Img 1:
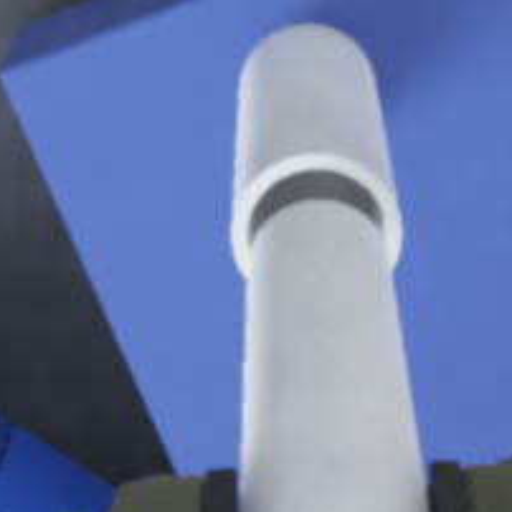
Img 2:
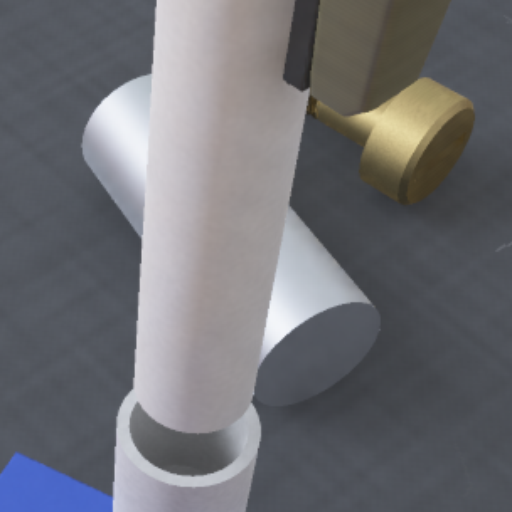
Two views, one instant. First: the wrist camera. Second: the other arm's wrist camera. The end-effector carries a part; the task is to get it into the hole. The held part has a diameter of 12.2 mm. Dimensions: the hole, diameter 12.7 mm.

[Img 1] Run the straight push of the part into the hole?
Yes. It's lined up and straight, so push it straight in.
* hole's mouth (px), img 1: (316, 234)
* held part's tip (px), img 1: (318, 266)
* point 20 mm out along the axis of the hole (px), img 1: (322, 323)
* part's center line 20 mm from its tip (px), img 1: (324, 364)
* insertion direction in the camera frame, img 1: [-0.03, -0.27, 0.96]
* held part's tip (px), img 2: (193, 384)
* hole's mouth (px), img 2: (188, 426)
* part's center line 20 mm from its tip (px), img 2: (209, 251)
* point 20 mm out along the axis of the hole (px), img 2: (203, 305)
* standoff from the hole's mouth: 7.5 mm
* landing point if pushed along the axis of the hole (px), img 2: (188, 426)
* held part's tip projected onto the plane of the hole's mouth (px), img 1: (316, 235)

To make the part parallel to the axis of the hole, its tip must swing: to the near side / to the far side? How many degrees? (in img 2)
0°
